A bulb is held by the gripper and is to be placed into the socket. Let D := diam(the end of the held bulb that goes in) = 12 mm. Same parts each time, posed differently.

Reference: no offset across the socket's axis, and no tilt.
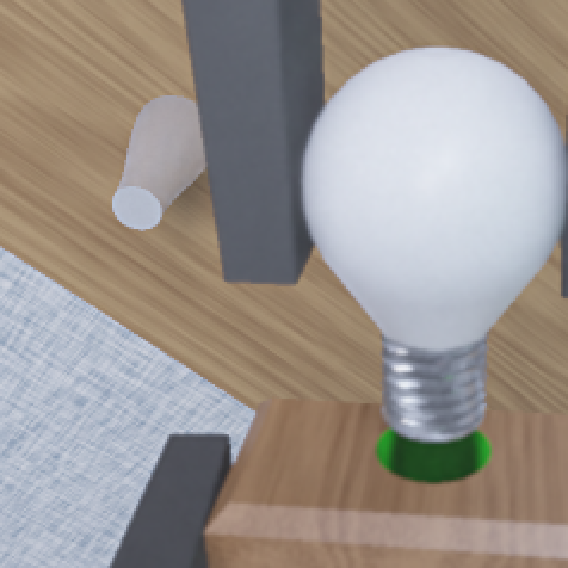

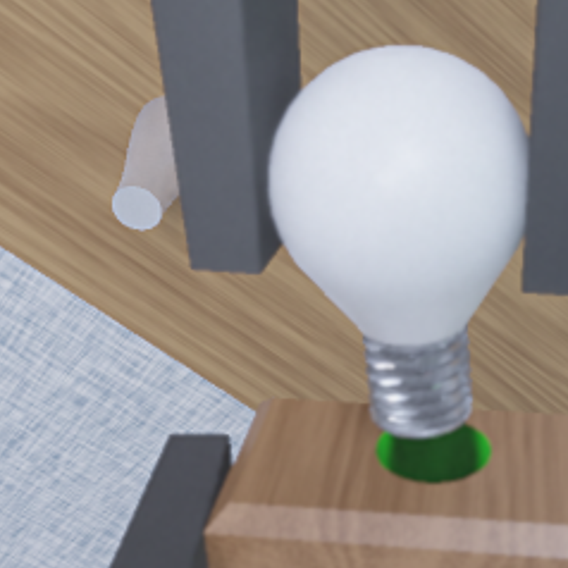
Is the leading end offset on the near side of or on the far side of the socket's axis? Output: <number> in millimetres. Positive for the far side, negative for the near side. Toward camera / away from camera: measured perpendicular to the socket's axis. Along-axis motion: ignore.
0.6

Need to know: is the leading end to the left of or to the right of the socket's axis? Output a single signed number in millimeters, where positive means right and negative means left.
-1.4

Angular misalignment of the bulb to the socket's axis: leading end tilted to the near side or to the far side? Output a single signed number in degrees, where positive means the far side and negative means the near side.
-1

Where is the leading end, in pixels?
(422, 411)

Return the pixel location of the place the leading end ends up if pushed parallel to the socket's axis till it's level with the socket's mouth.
(421, 445)
